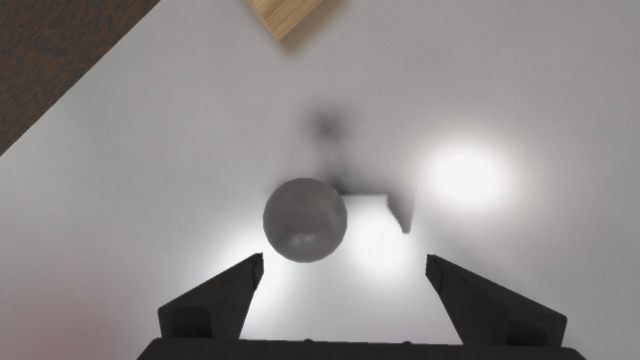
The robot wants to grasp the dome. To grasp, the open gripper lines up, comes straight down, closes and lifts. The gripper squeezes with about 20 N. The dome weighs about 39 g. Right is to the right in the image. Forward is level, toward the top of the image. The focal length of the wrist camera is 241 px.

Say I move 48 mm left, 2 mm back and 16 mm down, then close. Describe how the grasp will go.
It slips out as the fingers close.
